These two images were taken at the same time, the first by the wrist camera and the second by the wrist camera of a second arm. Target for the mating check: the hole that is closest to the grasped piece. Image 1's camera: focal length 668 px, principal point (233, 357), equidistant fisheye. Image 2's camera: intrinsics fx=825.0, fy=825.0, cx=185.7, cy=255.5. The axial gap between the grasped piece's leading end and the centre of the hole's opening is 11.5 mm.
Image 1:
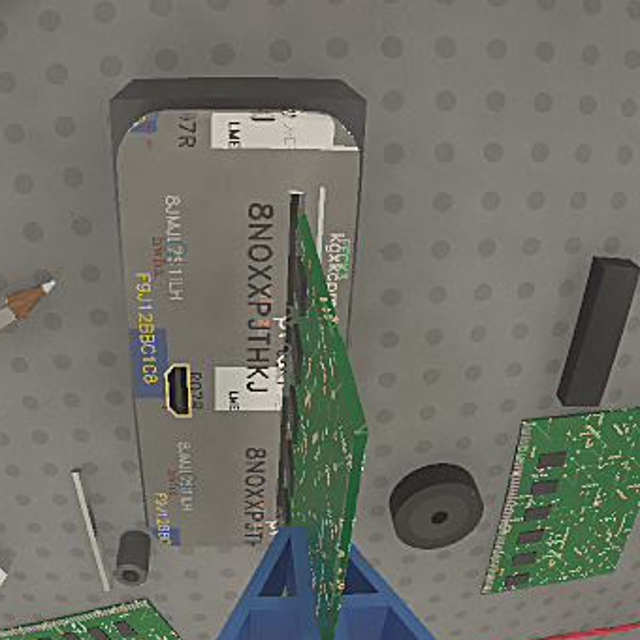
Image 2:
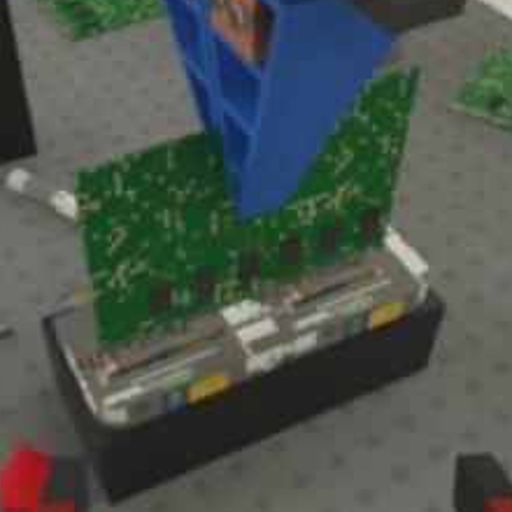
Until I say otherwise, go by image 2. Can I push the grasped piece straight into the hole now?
Yes. It's lined up and straight, so guide it straight in.
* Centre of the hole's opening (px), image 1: (287, 390)
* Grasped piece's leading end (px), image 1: (291, 419)
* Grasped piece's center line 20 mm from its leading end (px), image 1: (297, 476)
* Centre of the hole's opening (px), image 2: (247, 321)
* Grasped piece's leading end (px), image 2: (248, 297)
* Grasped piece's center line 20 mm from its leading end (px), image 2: (250, 252)
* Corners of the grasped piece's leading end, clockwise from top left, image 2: (108, 349), (373, 248), (376, 251), (110, 353)
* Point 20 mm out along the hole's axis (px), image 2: (249, 279)
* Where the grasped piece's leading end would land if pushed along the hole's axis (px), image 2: (247, 321)
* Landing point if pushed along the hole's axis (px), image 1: (287, 390)
